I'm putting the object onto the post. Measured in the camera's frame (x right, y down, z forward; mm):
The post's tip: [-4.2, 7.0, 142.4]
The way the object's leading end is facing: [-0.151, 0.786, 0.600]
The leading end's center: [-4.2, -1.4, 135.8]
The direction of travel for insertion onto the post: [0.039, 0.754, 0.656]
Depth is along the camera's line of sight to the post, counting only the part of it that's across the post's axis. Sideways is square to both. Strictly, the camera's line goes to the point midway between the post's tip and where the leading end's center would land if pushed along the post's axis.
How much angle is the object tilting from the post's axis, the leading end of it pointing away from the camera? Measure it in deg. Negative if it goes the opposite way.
-3
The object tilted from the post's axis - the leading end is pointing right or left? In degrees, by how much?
Left, 11°
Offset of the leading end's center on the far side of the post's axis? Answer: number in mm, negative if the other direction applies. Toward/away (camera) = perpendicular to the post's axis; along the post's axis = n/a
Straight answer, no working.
+0.5
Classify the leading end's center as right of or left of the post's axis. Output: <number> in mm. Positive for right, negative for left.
+0.5
